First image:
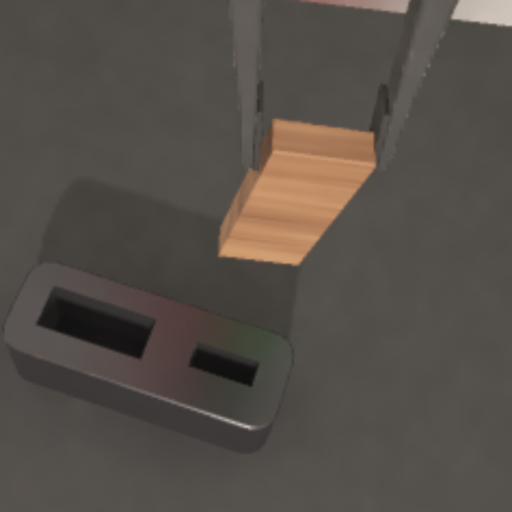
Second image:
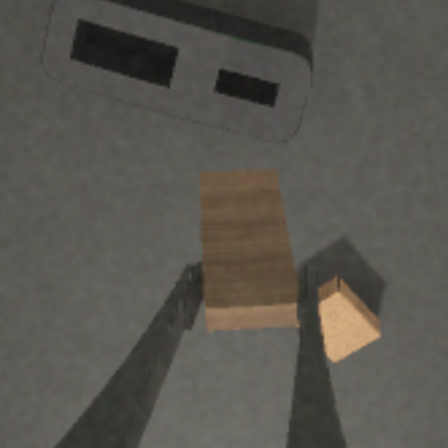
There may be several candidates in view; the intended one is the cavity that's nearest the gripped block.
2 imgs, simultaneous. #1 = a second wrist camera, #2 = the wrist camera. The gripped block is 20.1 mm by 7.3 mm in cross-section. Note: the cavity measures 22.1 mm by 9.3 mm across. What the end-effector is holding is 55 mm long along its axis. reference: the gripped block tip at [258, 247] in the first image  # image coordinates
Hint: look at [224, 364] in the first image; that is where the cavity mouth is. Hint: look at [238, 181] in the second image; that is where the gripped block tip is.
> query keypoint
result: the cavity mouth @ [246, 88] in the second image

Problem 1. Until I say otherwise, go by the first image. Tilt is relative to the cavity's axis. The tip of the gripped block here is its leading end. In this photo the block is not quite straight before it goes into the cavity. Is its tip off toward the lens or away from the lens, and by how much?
Away from the lens, 6°

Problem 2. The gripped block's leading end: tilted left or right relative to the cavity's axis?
Left

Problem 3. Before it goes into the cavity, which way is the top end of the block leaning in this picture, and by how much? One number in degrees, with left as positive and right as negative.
-8°

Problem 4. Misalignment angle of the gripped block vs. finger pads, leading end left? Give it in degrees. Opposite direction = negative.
+10

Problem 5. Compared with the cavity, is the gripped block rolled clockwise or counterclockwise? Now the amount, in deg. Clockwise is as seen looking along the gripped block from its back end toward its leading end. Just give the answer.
Counterclockwise, 16 deg

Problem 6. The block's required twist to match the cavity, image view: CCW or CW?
CW

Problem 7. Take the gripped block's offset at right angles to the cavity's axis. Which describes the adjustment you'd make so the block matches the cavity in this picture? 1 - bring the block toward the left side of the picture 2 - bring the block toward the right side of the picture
1

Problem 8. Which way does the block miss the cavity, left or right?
right
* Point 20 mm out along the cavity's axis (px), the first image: [229, 340]
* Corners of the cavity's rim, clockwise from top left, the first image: [196, 341], [259, 362], [251, 387], [188, 365]
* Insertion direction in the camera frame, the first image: [-0.04, 0.45, 0.89]
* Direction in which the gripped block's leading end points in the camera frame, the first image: [-0.15, 0.32, 0.94]
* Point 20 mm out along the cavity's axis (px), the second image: [243, 107]
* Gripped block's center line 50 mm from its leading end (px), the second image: [252, 302]
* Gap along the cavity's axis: 78.3 mm
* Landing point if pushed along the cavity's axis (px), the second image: [253, 87]
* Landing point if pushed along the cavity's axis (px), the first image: [231, 363]
